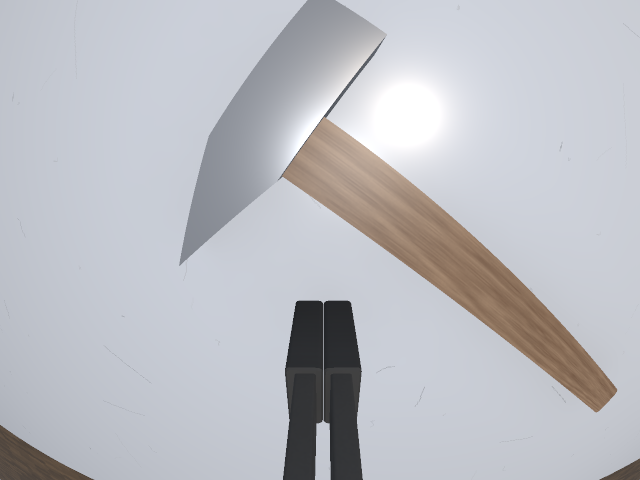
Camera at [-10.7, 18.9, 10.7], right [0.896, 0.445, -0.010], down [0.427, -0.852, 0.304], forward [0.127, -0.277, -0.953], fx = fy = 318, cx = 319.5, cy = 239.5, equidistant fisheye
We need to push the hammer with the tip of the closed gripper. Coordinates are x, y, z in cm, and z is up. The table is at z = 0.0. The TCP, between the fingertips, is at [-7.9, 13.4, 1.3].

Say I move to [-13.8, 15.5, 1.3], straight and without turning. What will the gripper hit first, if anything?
The hammer

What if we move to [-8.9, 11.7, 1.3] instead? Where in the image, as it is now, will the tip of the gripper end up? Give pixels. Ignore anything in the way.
[278, 349]
